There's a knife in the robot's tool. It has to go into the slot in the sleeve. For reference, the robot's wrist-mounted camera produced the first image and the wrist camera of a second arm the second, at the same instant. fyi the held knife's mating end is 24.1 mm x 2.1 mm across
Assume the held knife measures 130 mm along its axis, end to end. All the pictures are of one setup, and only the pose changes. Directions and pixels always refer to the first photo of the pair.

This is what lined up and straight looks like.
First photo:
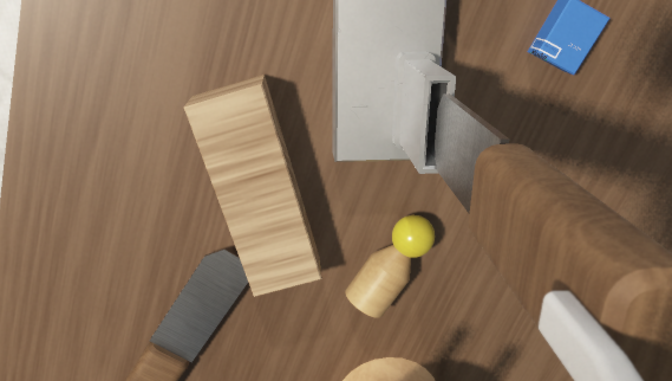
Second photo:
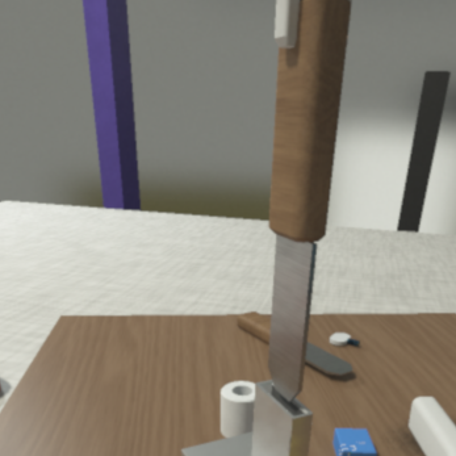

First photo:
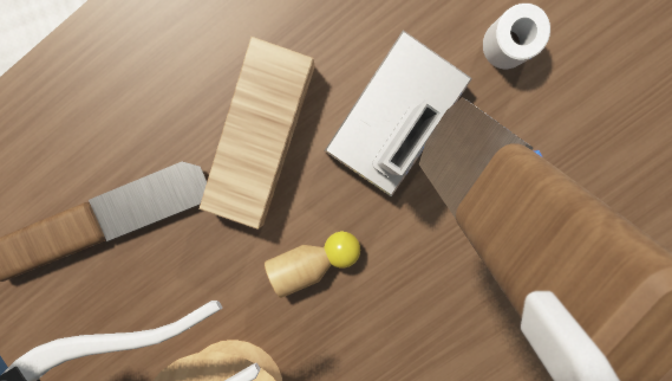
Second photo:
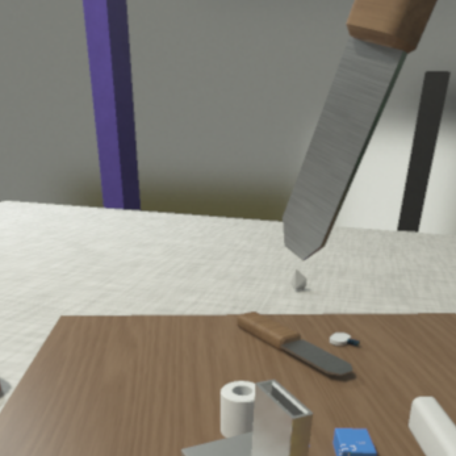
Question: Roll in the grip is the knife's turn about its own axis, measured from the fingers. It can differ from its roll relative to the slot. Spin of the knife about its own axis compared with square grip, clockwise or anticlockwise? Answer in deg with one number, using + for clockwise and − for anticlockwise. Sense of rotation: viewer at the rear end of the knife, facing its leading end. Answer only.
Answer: 30
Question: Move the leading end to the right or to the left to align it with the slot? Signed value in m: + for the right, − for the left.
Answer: 0.0001
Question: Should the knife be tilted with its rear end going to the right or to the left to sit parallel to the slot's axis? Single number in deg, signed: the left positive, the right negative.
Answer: 4
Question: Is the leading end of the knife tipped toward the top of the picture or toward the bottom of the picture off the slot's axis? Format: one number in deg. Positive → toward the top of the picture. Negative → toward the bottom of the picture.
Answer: 17
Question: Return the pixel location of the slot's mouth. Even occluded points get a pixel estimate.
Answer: [413, 137]
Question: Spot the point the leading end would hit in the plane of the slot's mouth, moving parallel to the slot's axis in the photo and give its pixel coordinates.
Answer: [413, 137]

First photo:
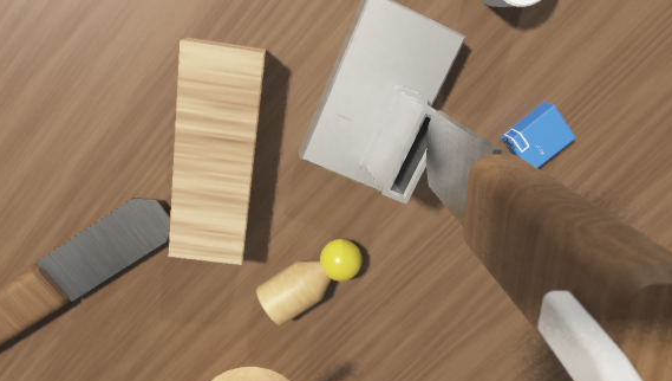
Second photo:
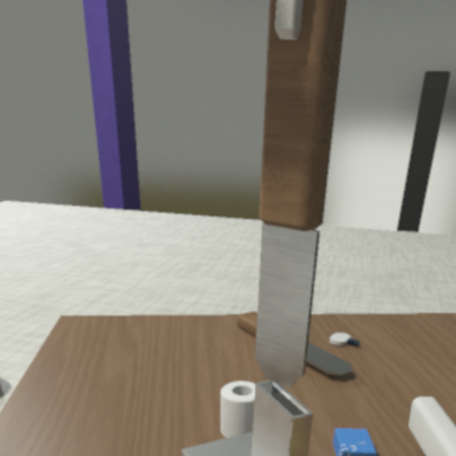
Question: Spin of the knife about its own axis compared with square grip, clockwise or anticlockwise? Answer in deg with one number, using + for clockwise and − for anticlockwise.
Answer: 0
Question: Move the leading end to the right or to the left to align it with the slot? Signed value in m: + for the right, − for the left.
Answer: -0.0034
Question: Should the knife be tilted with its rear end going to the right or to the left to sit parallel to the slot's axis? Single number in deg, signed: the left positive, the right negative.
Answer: 0
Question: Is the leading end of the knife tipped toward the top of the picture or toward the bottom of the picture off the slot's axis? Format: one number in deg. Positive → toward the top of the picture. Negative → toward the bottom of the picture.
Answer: 0
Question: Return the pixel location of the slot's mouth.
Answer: [414, 157]
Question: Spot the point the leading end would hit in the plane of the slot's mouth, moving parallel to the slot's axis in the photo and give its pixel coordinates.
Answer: [425, 141]

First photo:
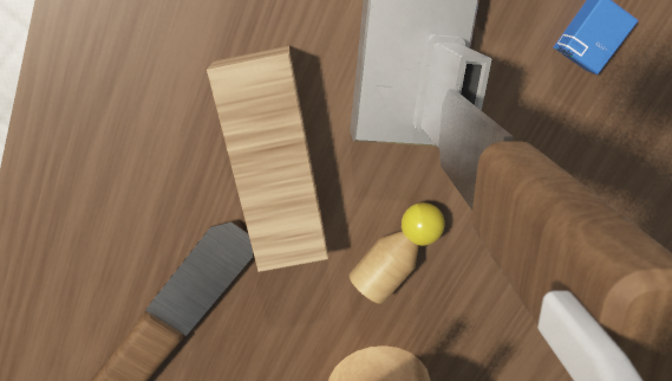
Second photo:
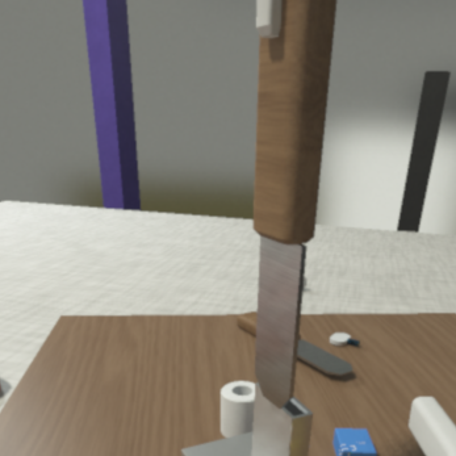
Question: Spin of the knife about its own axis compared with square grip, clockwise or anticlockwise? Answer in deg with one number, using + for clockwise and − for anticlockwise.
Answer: 0
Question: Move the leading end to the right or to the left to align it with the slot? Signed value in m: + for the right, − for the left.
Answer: 0.0082
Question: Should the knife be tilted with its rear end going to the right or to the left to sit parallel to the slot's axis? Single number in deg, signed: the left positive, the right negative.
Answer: -1
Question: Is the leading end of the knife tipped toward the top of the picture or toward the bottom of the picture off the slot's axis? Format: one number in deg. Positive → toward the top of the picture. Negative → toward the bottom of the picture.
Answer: 0
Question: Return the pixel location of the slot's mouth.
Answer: [466, 108]
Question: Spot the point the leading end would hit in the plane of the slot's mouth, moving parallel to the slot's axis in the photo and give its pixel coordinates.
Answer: [440, 121]
